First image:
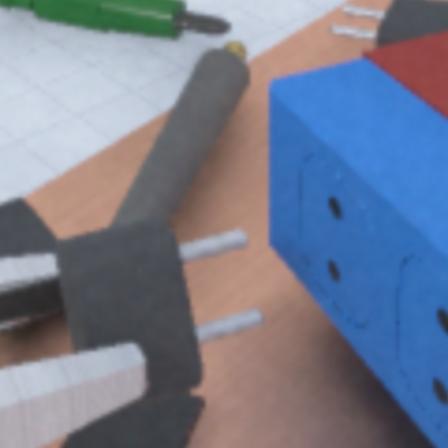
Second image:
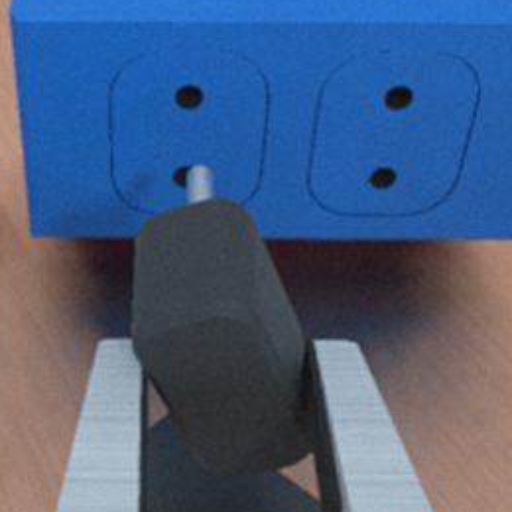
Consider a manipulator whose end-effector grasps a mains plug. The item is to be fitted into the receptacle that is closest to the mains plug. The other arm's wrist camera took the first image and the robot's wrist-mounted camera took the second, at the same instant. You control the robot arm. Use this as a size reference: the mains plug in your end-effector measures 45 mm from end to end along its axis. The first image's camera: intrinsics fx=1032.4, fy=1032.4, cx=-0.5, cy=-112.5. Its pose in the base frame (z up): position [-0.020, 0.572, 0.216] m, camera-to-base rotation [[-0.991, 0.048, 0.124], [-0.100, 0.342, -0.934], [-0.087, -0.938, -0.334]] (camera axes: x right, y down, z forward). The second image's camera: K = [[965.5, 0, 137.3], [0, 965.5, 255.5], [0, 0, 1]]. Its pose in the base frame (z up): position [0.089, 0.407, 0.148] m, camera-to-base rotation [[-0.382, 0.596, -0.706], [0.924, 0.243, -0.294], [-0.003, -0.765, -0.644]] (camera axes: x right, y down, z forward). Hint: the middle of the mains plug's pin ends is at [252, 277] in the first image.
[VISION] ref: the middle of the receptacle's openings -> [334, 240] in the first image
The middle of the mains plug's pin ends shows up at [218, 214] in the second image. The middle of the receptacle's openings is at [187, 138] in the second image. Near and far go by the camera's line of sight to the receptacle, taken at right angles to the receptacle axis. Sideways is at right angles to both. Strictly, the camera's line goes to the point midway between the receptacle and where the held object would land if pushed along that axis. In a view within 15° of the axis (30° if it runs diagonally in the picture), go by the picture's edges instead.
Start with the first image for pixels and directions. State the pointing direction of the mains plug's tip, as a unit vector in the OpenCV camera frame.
[0.96, -0.18, 0.21]
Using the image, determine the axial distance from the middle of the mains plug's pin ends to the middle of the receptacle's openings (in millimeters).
25 mm
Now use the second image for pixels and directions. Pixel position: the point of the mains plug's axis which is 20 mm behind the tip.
[222, 289]
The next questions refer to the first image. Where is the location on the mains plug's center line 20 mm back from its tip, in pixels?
[174, 299]
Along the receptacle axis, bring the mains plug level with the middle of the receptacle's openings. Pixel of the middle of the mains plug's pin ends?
[345, 250]
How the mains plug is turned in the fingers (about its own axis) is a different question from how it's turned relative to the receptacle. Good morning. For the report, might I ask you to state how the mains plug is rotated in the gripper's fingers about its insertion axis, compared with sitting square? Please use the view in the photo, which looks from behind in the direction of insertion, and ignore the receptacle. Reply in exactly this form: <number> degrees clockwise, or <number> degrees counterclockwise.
23 degrees counterclockwise
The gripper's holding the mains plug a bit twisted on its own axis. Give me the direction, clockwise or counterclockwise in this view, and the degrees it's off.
Counterclockwise, 23°
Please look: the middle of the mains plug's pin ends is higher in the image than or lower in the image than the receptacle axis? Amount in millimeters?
lower, 3 mm
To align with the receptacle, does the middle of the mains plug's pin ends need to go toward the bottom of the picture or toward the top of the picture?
up
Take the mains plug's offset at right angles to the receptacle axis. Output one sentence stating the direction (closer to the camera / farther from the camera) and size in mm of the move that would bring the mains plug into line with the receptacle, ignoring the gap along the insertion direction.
Move it 4 mm farther from the camera.
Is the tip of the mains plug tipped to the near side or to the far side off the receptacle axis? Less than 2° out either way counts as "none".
none
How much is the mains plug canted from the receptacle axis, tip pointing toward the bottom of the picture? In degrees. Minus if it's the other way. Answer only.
0
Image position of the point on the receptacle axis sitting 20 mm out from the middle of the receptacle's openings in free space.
[262, 260]
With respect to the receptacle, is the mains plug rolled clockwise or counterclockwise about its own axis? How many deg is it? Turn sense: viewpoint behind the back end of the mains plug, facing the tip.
counterclockwise, 23°
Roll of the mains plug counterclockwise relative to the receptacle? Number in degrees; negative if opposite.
23
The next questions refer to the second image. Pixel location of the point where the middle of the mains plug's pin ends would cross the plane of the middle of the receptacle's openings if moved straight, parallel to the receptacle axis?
[211, 137]
